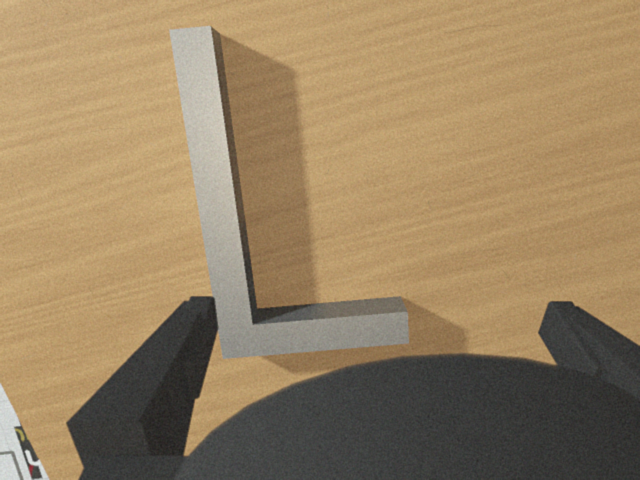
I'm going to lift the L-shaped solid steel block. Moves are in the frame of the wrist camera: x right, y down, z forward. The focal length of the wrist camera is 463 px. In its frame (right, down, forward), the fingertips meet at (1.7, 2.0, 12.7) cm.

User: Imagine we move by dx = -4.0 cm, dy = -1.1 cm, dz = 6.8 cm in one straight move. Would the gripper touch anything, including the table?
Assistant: No.
